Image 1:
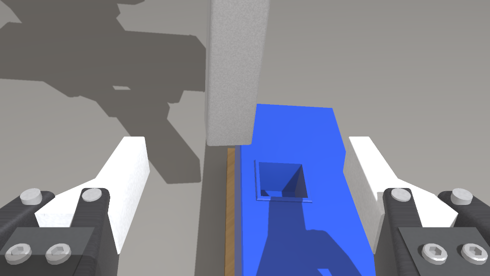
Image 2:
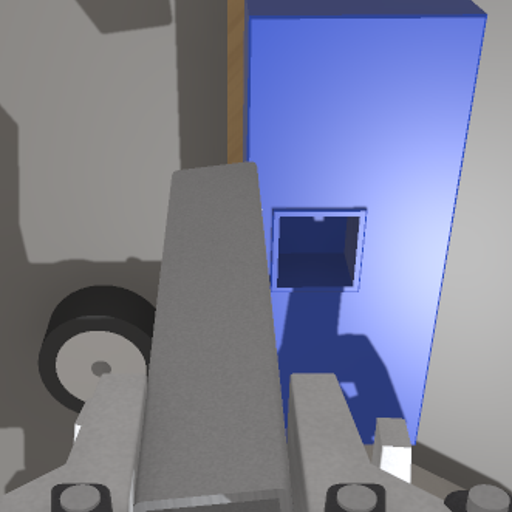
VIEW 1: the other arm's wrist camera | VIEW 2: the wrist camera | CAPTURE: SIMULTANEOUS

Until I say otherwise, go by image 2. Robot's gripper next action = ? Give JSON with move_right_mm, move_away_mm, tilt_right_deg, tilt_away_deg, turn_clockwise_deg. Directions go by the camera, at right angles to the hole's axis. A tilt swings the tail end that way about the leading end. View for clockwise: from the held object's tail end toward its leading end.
{"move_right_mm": 22.9, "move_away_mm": 21.5, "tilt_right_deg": 0, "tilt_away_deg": 0, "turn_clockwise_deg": 7}
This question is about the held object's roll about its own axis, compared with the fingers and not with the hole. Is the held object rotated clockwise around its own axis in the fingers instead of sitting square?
no
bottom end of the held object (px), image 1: (227, 130)
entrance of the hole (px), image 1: (282, 179)
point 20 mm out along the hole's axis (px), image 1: (289, 146)
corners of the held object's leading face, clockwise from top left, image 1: (204, 117), (245, 116), (252, 144), (207, 146)
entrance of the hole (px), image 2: (317, 252)
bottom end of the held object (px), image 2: (219, 205)
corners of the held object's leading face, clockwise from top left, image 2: (170, 171), (256, 160), (265, 238), (183, 248)
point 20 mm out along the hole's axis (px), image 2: (325, 290)
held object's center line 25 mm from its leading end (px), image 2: (219, 254)
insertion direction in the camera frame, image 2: [0.00, -0.57, 0.82]
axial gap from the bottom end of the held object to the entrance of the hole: 11 mm
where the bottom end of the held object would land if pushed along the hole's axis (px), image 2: (219, 187)
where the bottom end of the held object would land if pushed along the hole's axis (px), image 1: (226, 148)
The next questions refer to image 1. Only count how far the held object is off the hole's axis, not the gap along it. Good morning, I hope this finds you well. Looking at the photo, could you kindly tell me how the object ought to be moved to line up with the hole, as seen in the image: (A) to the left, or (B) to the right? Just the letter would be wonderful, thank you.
B
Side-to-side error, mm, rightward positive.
-28 mm
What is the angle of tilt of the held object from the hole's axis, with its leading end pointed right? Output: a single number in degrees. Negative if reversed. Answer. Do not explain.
0
